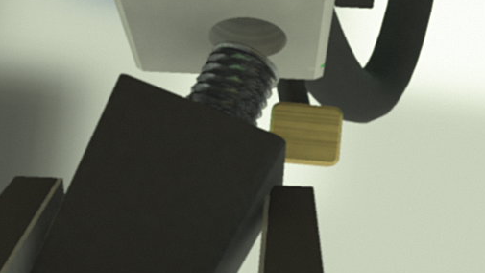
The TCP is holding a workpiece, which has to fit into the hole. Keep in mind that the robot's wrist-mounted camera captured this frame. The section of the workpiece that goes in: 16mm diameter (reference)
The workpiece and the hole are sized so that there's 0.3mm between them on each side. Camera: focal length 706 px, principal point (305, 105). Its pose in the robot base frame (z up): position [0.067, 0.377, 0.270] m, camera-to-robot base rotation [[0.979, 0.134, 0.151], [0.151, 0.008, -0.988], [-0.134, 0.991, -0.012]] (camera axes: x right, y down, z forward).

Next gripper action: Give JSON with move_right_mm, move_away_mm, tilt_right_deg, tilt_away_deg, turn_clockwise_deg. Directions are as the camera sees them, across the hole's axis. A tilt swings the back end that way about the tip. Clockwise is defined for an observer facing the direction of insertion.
{"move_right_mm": -0.2, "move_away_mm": -3.0, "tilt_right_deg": 21, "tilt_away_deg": -1, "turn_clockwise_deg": 0}

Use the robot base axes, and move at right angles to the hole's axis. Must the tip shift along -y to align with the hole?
no

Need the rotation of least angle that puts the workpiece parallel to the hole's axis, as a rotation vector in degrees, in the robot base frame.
[-3, 19, -9]

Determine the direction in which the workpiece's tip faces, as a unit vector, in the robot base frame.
[0.32, -0.36, -0.88]

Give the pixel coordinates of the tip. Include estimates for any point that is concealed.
(247, 62)

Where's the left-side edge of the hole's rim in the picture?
(208, 35)

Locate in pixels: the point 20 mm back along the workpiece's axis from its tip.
(205, 142)

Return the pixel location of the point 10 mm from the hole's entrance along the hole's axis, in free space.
(245, 80)

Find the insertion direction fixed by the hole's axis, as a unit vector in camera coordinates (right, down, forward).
[0.02, -0.90, 0.43]

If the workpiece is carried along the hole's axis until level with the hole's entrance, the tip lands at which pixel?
(248, 45)

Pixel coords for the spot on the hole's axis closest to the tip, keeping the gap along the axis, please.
(246, 55)

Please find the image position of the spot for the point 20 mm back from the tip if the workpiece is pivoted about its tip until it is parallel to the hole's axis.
(241, 150)

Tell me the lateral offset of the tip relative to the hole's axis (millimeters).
3.0
